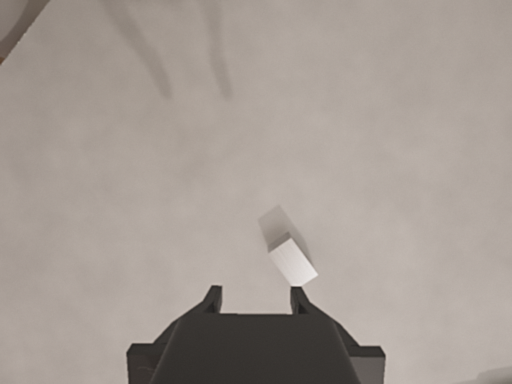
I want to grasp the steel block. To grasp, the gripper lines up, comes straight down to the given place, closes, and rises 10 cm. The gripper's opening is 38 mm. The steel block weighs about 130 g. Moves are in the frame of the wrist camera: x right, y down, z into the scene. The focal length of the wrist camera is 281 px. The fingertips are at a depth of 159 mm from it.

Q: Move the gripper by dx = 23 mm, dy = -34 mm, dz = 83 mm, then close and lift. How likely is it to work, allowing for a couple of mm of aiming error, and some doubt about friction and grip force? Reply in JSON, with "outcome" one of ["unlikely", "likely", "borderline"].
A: {"outcome": "unlikely"}

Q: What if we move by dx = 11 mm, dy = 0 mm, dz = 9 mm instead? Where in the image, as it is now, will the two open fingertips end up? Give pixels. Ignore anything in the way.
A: (243, 287) and (307, 288)

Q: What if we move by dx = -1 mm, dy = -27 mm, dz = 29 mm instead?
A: (226, 237) and (283, 238)

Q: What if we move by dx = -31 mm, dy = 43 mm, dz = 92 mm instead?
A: (200, 304) and (242, 305)

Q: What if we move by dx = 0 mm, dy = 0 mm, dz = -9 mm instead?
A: (220, 299) and (292, 300)

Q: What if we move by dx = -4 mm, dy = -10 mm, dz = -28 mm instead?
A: (207, 292) and (289, 293)

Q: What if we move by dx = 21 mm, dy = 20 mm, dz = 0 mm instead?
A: (259, 329) and (327, 330)

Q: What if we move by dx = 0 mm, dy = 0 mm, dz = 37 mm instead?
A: (228, 274) and (283, 274)

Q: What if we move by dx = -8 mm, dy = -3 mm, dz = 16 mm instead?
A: (212, 278) and (273, 279)
